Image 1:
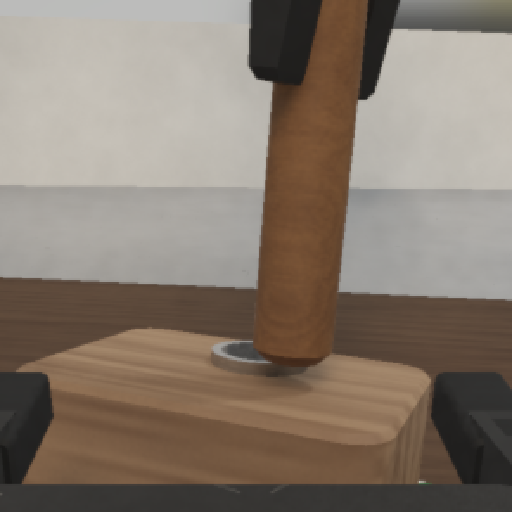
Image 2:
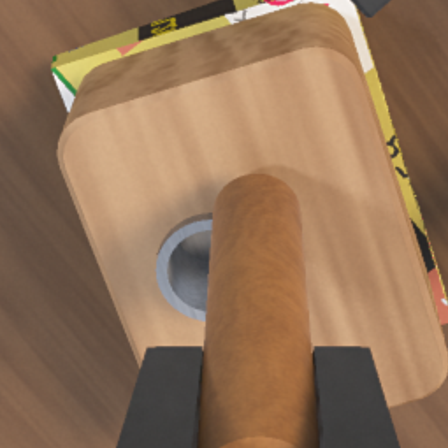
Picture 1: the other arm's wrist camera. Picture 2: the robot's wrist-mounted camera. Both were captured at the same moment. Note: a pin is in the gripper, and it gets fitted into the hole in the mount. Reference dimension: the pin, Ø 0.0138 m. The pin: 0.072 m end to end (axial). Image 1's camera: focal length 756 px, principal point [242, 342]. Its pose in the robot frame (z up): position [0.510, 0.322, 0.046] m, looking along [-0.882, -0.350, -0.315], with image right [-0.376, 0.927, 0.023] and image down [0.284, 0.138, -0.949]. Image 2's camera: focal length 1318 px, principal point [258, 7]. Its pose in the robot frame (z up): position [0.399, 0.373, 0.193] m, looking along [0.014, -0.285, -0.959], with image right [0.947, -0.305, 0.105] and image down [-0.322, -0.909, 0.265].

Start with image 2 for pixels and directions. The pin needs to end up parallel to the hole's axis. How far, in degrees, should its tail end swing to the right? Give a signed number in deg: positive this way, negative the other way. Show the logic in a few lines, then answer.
Tip at [256, 208]
50 mm back along its center line: [258, 386]
If it were straight, that would be at [256, 391]
The difference has a component of 1.5 px to the right
At about 8.21 px/mm, that's 1.5 / 8.21 = 0.2 mm
Its tail end leans asin(0.2 / 50) = 0° that way
=> 0

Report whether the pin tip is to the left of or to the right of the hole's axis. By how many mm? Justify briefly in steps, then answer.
Tip at [256, 208], hole at [213, 271]
Gap along the axis ≈ 2.0 mm
Pushed straight in, it lands at [256, 202]
Its miss has a component of 41.2 px to the right
Scale that way ≈ 6.21 px/mm
Offset = 41.2 / 6.21 = 6.6 mm
=> right, 6.6 mm

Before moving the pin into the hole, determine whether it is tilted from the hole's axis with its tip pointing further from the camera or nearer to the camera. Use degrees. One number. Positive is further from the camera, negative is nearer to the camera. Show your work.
Tip at [256, 208]
50 mm back along its center line: [258, 386]
If it were straight, that would be at [256, 391]
The difference has a component of 5.0 px nearer to the camera
At about 7.13 px/mm, that's 5.0 / 7.13 = 0.7 mm
Its tail end leans asin(0.7 / 50) = 1° that way, so its tip points further from the camera
=> 1

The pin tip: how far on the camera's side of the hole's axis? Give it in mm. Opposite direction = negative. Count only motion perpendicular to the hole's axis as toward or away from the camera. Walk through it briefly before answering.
Image 2: tip at [256, 208], hole at [213, 271]
Image 1: tip at [291, 359], hole at [260, 351]
Let g be the gap along the axis, d the offset away from image 2's camera, and s the offset to the right in image 2
s ≈ 6.6 mm
In image 2 it looks -10.2 mm out along the axis: 0.48 g + 0.88 d - 0.03 s = -10.2
In image 1 it looks -1.0 mm out along the axis: 0.97 g + 0.14 d - 0.17 s = -1.0
Solving: g = 1.9 mm, d = -12.4 mm
=> 12.4
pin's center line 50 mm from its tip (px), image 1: [318, 53]
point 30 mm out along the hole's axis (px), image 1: [271, 191]
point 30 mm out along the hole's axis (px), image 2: [206, 376]
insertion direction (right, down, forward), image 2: [0.00, -0.30, 0.95]
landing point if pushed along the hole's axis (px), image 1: [290, 370]

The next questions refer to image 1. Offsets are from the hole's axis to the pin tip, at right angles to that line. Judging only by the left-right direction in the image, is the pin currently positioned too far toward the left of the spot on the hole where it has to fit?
No

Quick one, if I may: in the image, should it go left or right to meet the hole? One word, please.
left

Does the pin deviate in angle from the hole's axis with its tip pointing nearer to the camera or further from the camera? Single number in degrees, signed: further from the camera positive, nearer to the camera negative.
1
